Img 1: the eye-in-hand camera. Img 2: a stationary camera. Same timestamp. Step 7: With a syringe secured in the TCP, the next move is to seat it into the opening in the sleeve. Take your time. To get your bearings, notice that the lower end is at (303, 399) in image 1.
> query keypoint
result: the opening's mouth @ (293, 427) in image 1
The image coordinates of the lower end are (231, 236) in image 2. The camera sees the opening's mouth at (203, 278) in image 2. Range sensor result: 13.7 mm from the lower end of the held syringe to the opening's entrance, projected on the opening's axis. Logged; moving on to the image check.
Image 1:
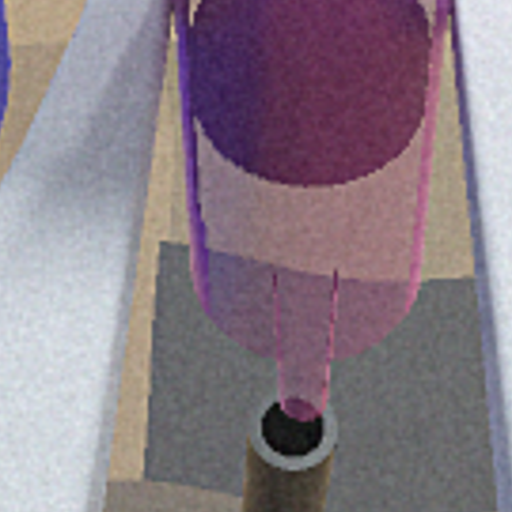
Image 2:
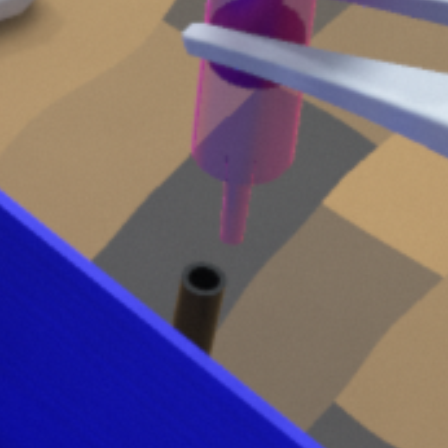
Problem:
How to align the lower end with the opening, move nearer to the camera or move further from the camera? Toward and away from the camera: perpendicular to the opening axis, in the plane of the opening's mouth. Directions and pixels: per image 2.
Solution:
further

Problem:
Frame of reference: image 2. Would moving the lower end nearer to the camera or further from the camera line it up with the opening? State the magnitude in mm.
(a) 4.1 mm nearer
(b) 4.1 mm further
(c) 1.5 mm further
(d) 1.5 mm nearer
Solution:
c

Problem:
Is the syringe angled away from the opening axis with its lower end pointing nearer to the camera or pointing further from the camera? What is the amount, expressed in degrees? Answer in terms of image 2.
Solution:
1° further
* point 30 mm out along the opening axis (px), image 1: (312, 270)
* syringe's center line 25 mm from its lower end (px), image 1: (306, 244)
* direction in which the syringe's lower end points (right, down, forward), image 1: [-0.01, 0.68, 0.73]
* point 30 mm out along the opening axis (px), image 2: (227, 163)
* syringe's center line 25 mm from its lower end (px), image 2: (243, 139)
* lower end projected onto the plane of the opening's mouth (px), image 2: (220, 288)
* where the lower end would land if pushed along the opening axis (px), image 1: (294, 464)
